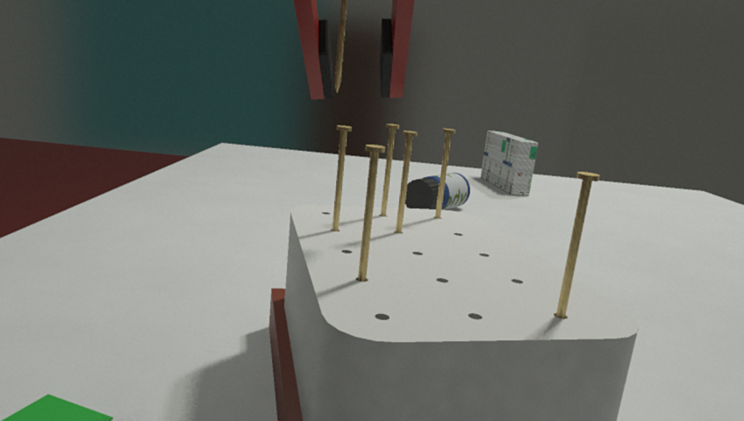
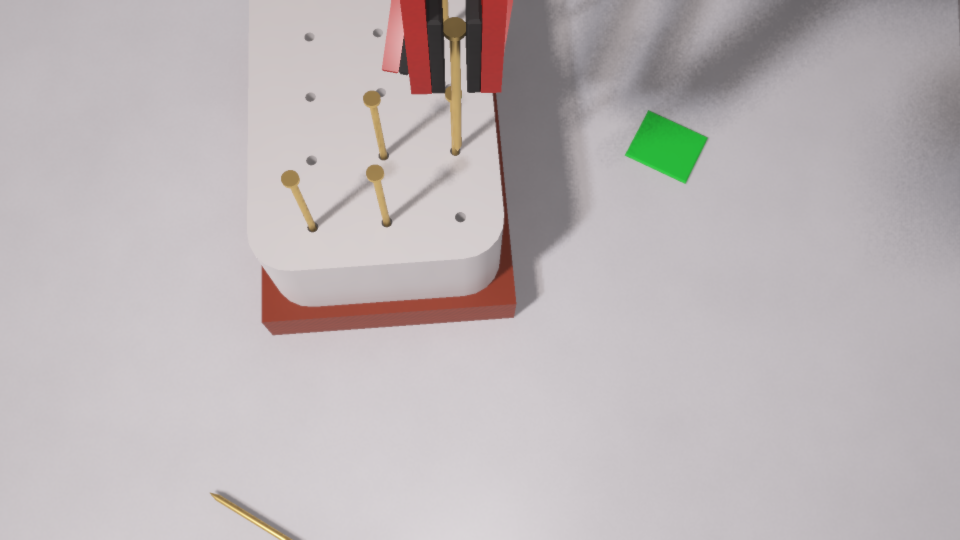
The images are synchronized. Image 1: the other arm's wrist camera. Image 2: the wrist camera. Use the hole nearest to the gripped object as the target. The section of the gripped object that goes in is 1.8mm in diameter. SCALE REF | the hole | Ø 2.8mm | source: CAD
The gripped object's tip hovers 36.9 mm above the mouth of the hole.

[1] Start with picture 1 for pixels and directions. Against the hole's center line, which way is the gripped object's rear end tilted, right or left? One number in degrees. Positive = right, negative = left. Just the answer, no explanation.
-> 0
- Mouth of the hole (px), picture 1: (325, 213)
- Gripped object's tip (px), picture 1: (336, 92)
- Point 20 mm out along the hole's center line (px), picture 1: (331, 149)
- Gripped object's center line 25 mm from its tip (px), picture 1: (344, 3)
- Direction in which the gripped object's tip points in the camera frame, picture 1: [-0.10, 0.97, 0.24]
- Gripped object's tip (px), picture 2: (457, 150)
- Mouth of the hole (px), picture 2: (460, 217)
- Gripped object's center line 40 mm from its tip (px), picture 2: (454, 40)
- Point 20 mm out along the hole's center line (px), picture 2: (459, 183)
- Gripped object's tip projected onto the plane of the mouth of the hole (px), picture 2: (459, 217)
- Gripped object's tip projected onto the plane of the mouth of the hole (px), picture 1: (326, 213)
